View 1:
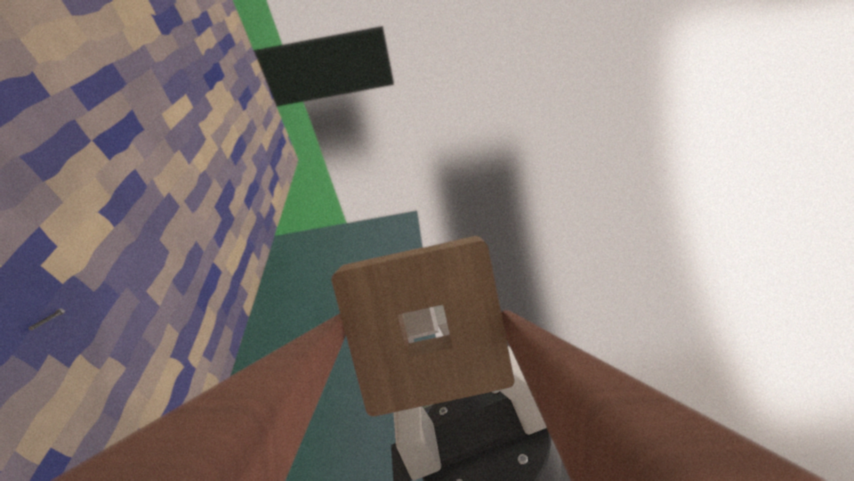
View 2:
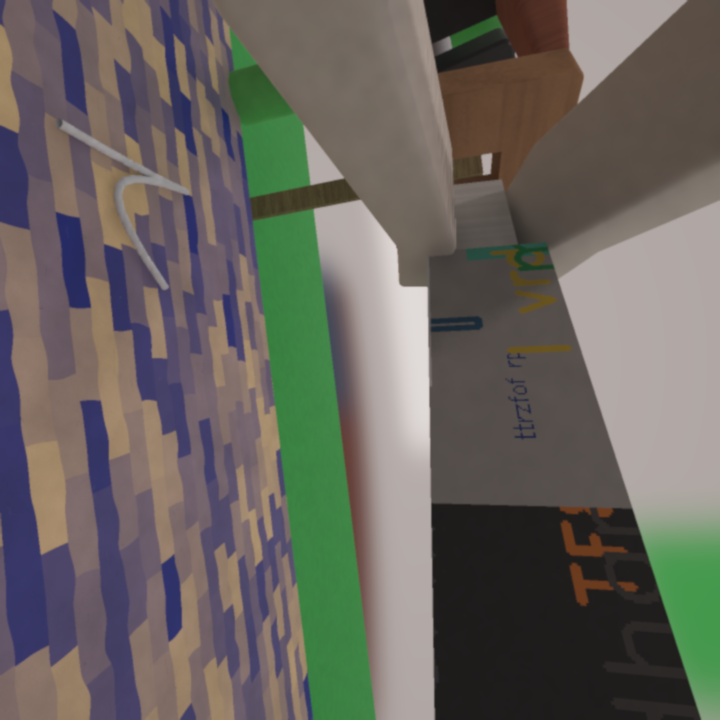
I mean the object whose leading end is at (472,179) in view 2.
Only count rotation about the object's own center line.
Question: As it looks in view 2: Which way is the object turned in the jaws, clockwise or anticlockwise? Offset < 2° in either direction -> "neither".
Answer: Clockwise

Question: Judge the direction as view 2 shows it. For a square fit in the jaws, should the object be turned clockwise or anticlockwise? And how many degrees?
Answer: Anticlockwise, 11.6°

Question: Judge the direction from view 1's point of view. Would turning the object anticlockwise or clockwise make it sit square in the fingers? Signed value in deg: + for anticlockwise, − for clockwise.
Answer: -11.6
